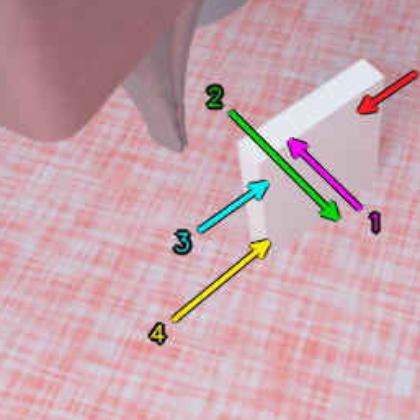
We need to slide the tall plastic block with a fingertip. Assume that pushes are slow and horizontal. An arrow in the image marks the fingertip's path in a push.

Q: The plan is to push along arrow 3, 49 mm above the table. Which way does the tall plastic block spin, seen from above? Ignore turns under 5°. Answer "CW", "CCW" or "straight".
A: straight
